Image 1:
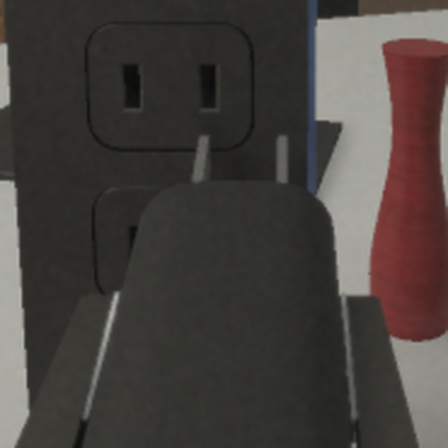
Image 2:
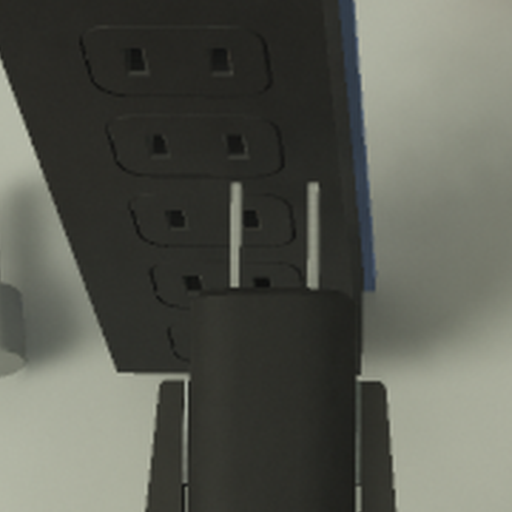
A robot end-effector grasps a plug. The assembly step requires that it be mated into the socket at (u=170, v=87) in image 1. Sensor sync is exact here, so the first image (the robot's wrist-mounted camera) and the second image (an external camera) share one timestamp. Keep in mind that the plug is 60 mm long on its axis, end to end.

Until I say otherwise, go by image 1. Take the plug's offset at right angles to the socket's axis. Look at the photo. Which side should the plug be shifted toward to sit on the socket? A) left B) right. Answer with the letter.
A
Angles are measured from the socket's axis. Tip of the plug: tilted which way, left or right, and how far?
4.1° to the left
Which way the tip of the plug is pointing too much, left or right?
It points too much to the left.
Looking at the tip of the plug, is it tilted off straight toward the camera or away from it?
Toward
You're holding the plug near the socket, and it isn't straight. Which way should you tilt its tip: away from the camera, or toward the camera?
away
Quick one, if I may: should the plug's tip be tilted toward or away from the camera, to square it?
Away
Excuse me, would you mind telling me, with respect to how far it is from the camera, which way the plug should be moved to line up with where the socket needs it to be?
Nearer the camera
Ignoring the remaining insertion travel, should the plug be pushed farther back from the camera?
No.
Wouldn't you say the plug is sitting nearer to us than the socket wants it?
No
